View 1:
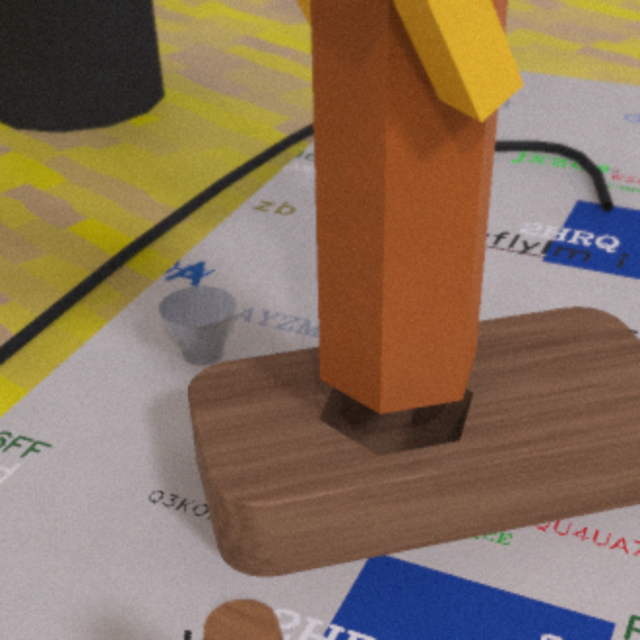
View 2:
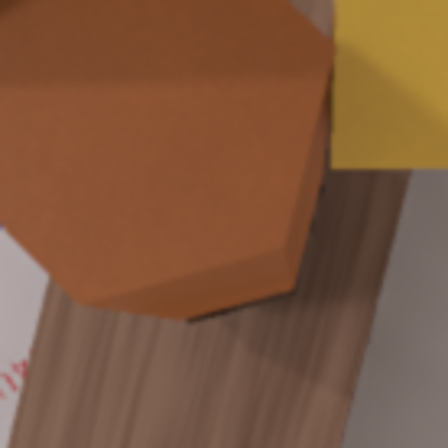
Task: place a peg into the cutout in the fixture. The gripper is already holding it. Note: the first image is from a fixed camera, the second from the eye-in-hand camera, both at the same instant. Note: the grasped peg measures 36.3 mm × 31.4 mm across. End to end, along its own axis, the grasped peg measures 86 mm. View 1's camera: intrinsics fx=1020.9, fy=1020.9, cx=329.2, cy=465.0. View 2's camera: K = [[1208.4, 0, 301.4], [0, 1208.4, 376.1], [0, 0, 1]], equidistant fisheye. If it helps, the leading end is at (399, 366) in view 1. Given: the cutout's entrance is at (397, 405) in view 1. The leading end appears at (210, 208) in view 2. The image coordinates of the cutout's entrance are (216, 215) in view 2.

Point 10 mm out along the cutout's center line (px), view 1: (398, 369)
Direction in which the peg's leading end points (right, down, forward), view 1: [0.02, 0.77, 0.64]
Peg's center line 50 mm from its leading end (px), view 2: (177, 162)
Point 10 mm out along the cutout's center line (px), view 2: (212, 208)
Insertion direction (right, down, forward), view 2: [0.00, -0.03, 1.00]
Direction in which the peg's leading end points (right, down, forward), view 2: [0.00, -0.03, 1.00]
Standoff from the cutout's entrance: 11 mm
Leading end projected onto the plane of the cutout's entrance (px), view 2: (215, 216)
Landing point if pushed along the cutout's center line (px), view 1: (398, 406)
